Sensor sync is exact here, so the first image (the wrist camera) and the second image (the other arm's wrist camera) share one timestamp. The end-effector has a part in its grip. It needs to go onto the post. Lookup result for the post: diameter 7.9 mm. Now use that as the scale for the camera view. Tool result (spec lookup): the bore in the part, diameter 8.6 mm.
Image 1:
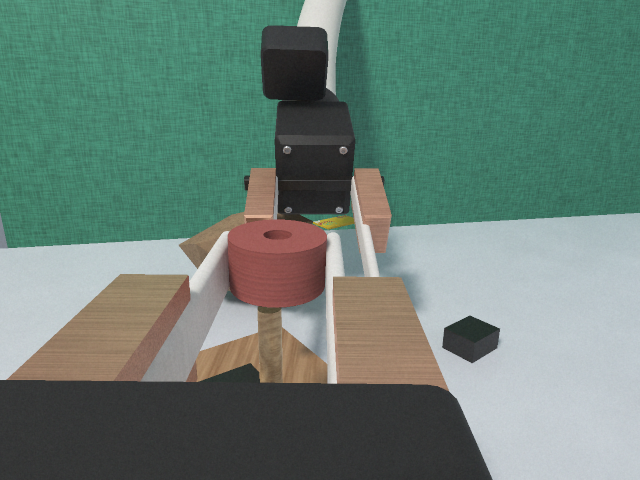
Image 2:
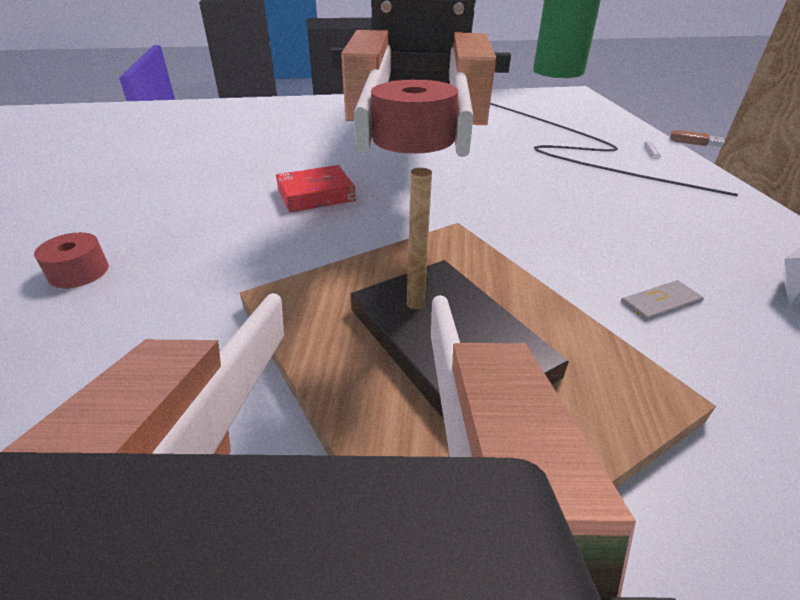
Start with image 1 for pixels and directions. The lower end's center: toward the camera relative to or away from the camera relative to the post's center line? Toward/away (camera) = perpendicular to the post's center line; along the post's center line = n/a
toward
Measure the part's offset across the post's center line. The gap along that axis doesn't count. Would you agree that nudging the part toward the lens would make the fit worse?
Yes
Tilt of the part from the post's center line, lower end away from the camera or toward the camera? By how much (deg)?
away, 2°
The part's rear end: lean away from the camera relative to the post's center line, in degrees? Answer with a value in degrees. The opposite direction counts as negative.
-2
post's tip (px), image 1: (269,307)
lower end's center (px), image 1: (277,284)
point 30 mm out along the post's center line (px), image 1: (267,219)
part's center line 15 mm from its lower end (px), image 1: (277,239)
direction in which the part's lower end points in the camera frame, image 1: [-0.04, 0.94, 0.34]
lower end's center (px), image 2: (413,139)
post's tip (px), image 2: (421,171)
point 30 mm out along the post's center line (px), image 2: (425,84)
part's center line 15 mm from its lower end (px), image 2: (414,95)
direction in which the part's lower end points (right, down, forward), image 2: [0.01, 0.80, 0.60]
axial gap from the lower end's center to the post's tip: 10.2 mm
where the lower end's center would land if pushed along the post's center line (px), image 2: (412,166)
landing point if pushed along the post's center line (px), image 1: (278,314)
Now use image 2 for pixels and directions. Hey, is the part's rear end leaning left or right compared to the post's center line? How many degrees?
left, 1°
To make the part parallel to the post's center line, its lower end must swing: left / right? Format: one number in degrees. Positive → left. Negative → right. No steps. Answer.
+1
